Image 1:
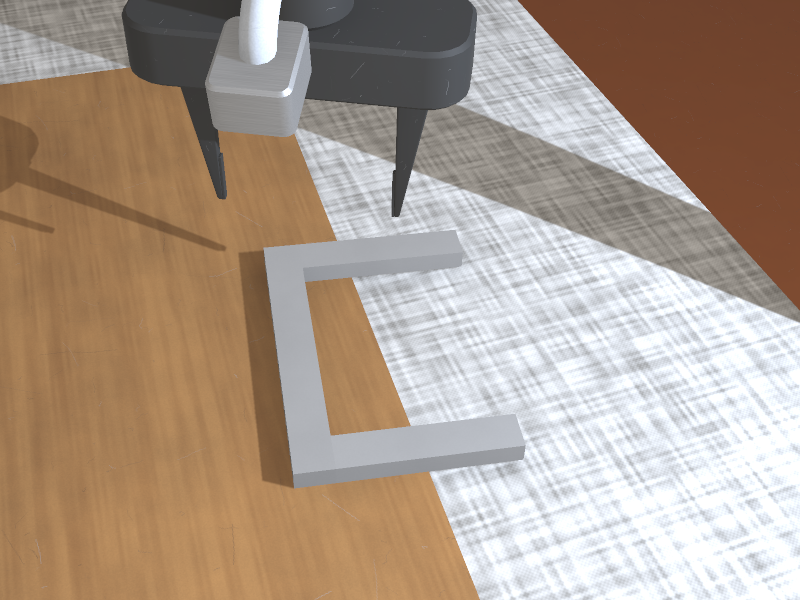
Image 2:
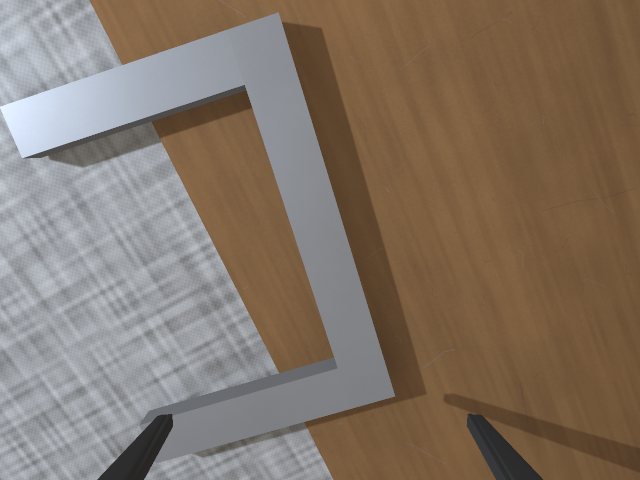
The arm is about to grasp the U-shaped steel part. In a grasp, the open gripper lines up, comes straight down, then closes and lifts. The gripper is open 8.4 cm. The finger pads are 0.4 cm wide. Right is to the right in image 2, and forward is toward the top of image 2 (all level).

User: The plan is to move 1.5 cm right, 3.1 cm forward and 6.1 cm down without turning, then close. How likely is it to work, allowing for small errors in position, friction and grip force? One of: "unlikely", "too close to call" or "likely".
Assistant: too close to call

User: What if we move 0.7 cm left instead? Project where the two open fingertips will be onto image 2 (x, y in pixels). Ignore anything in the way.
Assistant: (147, 419) and (441, 419)

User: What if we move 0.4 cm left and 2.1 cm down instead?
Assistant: (183, 380) and (433, 380)

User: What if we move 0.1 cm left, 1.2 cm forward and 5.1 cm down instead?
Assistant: (211, 315) and (421, 315)

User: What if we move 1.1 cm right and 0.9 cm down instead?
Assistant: (218, 402) and (492, 401)

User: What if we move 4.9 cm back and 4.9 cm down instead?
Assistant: (220, 453) and (419, 453)
